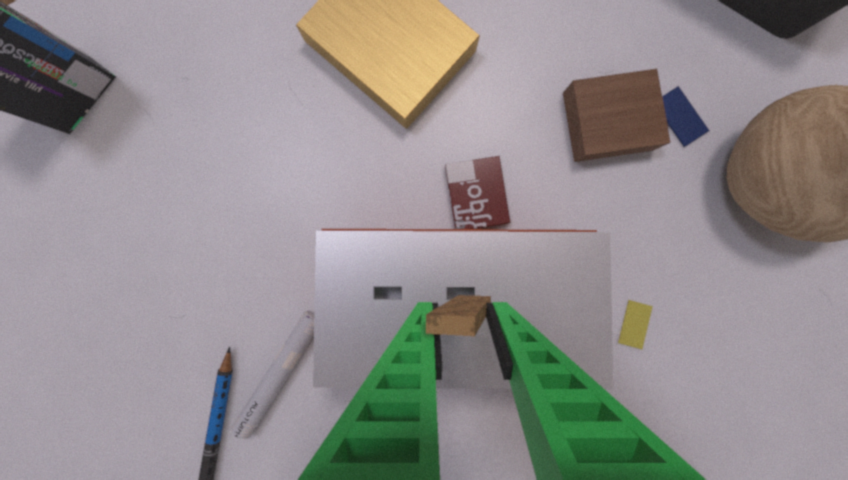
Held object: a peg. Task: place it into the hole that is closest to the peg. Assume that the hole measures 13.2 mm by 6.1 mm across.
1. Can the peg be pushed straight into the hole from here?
Not yet. Tilt the peg's rear end 16° to the right, pivoting on its tip. Shift the peg 1 mm to the left and 1 mm toward the bottom of the picture. Then push it straight in.
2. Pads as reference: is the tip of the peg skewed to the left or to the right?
right
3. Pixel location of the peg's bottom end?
(474, 301)
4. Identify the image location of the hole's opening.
(460, 293)
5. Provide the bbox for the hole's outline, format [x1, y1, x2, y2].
[446, 286, 475, 300]
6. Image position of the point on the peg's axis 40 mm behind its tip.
(453, 321)
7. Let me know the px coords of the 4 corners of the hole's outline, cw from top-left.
(446, 286), (475, 287), (475, 300), (446, 299)
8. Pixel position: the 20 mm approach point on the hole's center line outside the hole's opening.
(466, 298)
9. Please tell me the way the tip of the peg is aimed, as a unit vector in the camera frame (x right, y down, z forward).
[0.27, 0.05, 0.96]
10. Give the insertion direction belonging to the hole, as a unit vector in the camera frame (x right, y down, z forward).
[0.00, 0.05, 1.00]
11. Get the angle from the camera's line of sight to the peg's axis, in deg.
10°
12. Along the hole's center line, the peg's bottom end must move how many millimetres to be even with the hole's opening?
Can't tell exactly from nearly end-on: roughly 29 to 46 mm. A side view would help.
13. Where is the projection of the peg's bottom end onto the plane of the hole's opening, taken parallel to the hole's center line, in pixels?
(463, 291)
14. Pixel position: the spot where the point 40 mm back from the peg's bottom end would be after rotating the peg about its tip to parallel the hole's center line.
(499, 324)
